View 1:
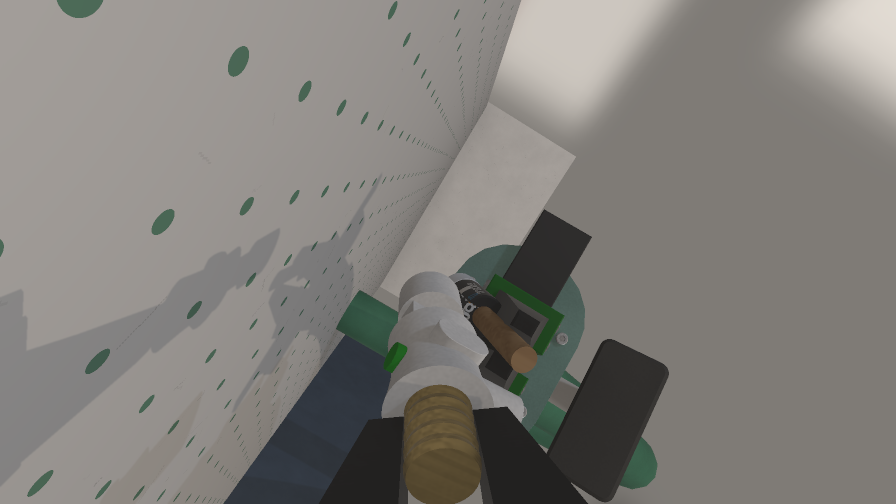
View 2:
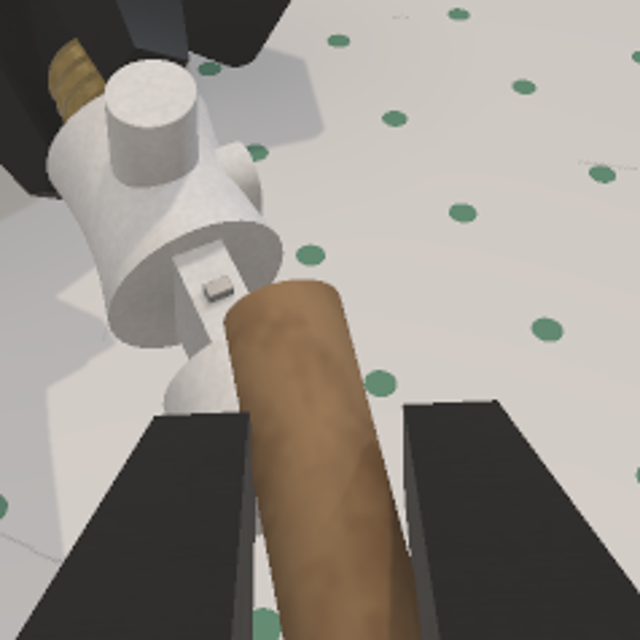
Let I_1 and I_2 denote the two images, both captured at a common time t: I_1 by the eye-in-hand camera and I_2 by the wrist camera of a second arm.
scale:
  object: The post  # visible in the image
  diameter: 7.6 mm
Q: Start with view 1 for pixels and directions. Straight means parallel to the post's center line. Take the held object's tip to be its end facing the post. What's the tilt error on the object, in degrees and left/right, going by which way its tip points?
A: 10.0° right
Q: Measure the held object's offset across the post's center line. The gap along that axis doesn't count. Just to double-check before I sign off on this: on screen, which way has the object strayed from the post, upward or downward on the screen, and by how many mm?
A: Upward, 19.7 mm
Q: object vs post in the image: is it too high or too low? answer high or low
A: high
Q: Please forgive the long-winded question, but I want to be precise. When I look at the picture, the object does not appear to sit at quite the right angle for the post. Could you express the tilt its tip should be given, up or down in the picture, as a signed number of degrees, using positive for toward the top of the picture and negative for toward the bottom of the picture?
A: -8.9°
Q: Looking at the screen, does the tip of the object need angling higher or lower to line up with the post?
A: Lower
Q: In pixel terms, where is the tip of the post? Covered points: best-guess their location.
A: (524, 359)
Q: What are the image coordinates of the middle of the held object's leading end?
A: (429, 298)
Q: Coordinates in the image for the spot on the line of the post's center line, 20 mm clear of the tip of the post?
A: (560, 397)
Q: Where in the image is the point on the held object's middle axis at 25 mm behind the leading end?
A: (434, 357)
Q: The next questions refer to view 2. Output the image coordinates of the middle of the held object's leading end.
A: (293, 486)
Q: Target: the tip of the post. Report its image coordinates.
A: (282, 312)
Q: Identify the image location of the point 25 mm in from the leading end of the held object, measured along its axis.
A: (183, 256)
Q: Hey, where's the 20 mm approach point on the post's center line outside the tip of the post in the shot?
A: (227, 71)
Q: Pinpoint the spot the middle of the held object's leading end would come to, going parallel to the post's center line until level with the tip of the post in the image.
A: (297, 507)
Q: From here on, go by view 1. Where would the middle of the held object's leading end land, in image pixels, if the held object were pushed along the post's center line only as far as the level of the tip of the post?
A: (427, 296)
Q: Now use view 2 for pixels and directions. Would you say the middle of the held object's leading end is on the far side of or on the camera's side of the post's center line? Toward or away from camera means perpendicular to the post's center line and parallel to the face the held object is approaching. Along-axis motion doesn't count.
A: far side
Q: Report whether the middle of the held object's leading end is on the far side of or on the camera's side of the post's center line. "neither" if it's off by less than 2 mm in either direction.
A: far side
